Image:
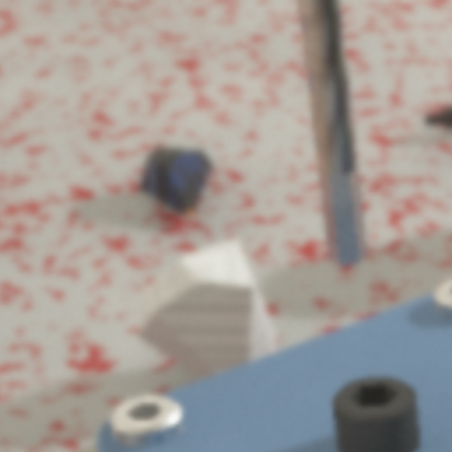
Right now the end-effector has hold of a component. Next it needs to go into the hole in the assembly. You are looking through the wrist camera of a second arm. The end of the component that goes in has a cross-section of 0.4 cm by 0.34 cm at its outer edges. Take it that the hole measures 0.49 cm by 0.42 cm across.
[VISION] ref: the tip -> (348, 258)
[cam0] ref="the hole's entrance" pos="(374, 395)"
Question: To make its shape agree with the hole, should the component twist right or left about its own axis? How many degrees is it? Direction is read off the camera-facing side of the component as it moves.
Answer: Can't tell exactly from this view: probably between 25° left and 15° right. A closer look or another angle would help.

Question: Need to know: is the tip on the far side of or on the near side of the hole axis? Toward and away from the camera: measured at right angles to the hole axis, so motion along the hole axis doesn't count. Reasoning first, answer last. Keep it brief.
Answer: Tip at (348, 258), hole at (374, 395)
Gap along the axis ≈ 10.1 mm
Pushed straight in, it lands at (358, 346)
Its miss has a component of 50.6 px to the far side
Scale that way ≈ 4.93 px/mm
Offset = 50.6 / 4.93 = 10.3 mm
So: Far side

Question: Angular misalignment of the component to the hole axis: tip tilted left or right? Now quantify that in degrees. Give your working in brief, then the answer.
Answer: Tip at (348, 258)
20 mm back along its center line: (327, 68)
If it were straight, that would be at (326, 68)
The difference has a component of 0.2 px right
At about 10.79 px/mm, that's 0.2 / 10.79 = 0.0 mm
Its top leans asin(0.0 / 20) = 0° that way
So: 0°
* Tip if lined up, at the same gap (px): (364, 305)
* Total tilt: 0°
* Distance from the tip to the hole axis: 10.3 mm
